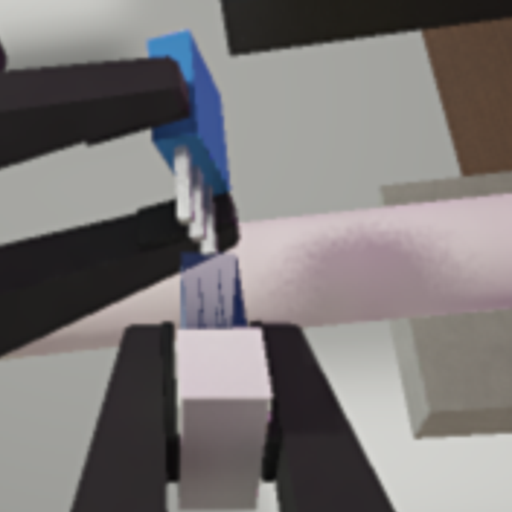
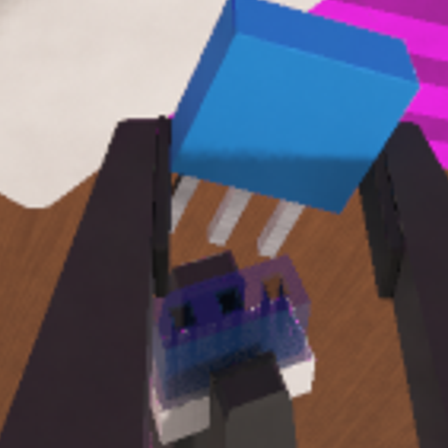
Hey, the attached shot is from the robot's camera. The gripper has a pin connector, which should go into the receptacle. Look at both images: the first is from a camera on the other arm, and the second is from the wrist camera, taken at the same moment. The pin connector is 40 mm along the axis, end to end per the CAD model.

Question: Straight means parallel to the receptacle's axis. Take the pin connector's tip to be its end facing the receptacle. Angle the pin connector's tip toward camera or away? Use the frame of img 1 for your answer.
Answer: toward
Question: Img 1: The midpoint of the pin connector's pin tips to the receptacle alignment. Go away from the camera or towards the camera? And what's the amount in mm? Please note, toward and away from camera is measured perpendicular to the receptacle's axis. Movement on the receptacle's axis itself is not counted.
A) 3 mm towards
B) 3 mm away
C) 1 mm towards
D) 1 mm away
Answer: A
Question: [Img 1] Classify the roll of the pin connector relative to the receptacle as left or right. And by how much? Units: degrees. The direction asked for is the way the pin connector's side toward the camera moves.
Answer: 19 deg left
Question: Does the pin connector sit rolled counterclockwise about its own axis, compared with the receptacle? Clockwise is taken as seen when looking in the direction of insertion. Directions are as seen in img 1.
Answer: No
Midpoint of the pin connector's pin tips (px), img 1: [199, 238]
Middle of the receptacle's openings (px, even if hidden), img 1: [206, 305]
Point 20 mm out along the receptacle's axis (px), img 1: [198, 222]
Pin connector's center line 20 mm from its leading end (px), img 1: [191, 147]
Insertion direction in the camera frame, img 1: [-0.01, 0.57, -0.82]
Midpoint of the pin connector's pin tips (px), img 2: [215, 236]
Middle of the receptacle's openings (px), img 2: [229, 300]
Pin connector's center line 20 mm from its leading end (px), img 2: [265, 144]
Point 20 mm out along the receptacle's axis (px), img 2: [232, 226]
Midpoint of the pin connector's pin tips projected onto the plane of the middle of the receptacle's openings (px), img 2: [213, 304]
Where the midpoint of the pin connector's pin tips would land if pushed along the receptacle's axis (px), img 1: [206, 316]
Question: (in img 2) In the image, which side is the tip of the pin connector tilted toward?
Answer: Left
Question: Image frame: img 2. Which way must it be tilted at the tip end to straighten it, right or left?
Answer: right
